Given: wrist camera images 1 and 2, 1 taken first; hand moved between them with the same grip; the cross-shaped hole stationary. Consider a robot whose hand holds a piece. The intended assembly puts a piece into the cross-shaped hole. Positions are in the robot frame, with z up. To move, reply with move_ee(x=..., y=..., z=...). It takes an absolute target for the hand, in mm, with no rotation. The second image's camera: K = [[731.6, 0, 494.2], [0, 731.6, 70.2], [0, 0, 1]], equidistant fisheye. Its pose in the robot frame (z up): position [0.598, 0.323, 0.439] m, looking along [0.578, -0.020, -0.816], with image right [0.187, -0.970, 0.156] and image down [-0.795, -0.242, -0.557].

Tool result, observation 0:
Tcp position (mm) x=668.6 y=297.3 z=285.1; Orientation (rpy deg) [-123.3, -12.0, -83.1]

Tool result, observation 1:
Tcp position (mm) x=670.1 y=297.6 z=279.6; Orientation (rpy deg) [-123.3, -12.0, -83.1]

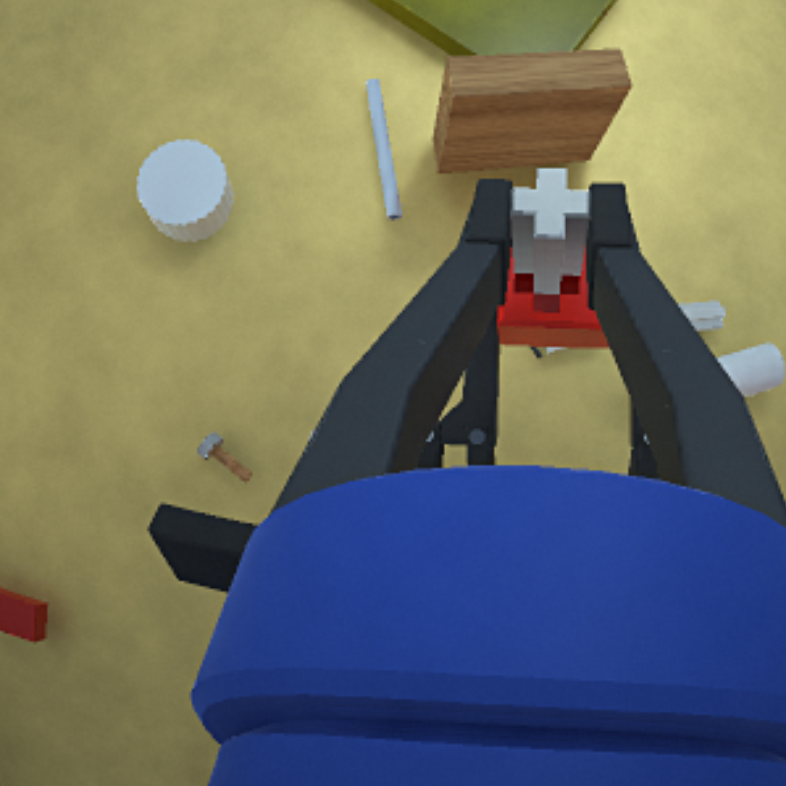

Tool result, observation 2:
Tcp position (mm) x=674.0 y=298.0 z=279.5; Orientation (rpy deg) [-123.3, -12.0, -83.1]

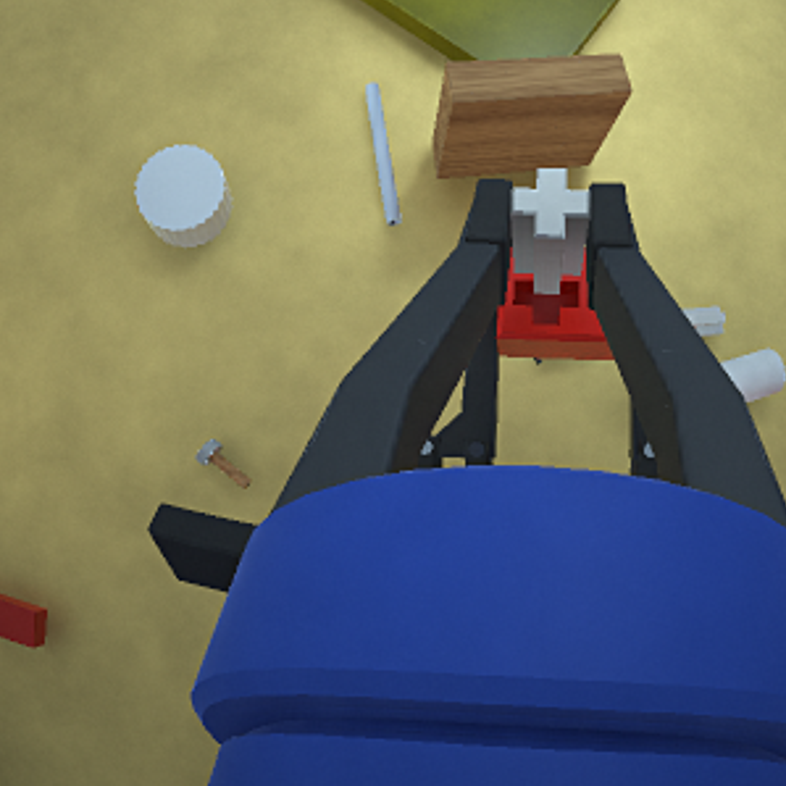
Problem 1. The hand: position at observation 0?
x=668.6 y=297.3 z=285.1
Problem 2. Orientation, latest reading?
[-123.3, -12.0, -83.1]
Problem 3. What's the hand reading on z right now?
279.5 mm
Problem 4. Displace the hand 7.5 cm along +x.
move_ee(x=749.0, y=298.0, z=279.5)
